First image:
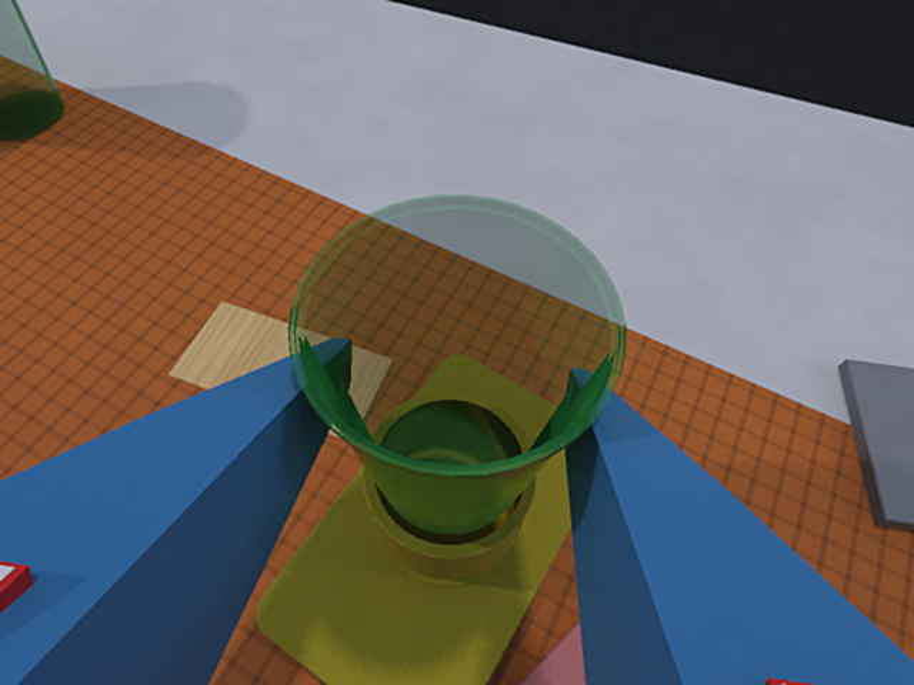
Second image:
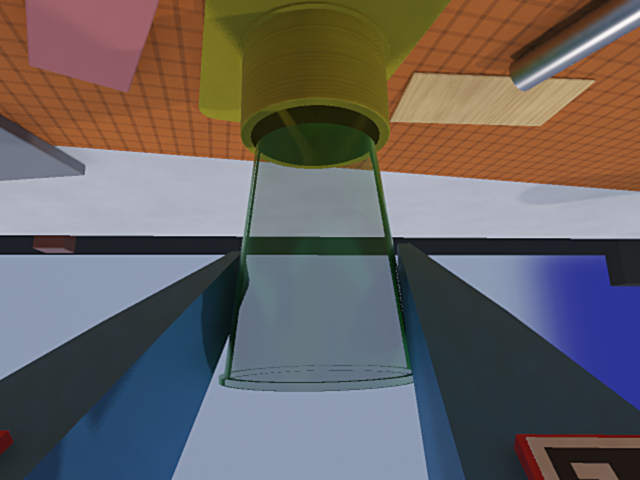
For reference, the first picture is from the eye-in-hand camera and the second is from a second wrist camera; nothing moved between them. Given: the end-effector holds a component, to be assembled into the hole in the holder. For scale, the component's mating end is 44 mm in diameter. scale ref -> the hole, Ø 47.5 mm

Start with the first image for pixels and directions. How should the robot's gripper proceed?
It's lined up and straight, so slide it straight in.
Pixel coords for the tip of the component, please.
[450, 461]
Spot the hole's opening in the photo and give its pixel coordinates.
[450, 467]
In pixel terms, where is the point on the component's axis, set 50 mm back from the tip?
[454, 384]
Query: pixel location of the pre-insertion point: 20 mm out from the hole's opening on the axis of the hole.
[451, 442]
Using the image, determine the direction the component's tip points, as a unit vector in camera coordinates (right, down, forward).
[-0.03, 0.53, 0.85]
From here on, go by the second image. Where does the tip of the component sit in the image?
[315, 153]
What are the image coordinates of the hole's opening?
[315, 140]
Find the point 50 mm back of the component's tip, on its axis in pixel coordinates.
[318, 289]
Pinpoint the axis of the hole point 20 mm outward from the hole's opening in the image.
[316, 191]
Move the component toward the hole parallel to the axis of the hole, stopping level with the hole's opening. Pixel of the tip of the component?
[315, 140]
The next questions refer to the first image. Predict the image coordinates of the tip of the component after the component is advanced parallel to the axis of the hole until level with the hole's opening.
[450, 467]
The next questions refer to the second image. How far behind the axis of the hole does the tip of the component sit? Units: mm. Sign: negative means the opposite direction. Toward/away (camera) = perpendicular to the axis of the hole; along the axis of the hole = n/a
0.0
